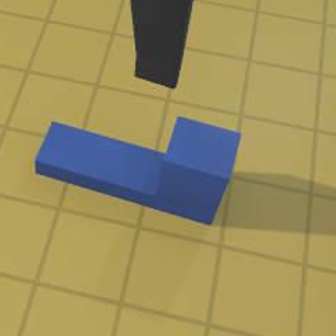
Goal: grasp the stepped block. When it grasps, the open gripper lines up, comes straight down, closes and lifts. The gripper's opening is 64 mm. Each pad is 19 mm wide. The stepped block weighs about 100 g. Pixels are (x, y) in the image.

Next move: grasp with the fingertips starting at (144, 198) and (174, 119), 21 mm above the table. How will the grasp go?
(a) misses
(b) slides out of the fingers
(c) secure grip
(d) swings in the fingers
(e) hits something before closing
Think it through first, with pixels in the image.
Way in: clear.
The fingers overlap it by 37 mm from their tips.
Width at the pads: 32 mm
Once gripped, the pads press on it head-on.
Weight: about 100 g
Center of mass: (159, 169), 3 mm horizontally from the middle of where it's gripped
The pads can hold that.
Answer: c
